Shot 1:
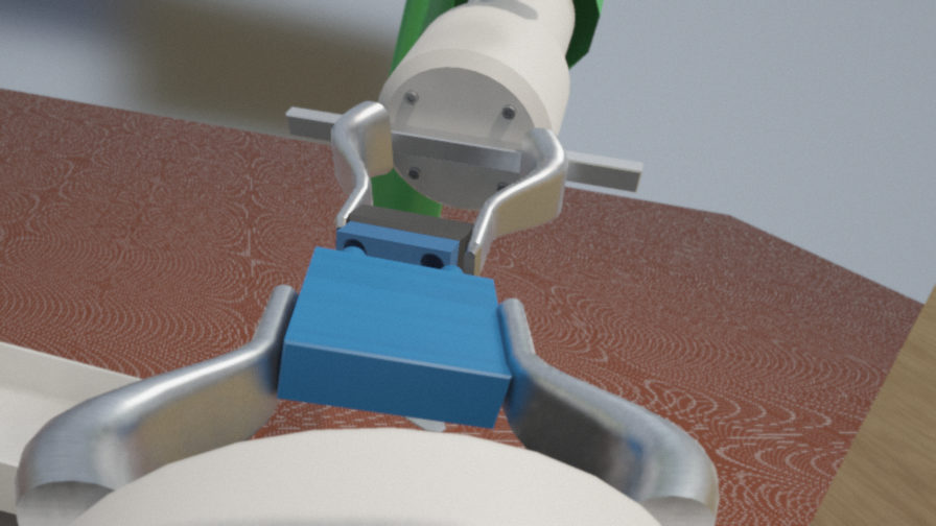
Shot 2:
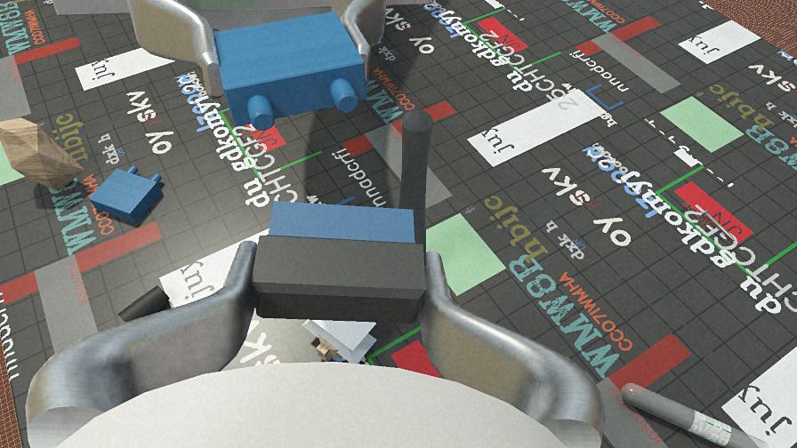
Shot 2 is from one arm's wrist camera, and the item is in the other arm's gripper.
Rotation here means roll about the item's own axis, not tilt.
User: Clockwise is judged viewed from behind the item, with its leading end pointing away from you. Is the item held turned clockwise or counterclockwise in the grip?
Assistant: clockwise
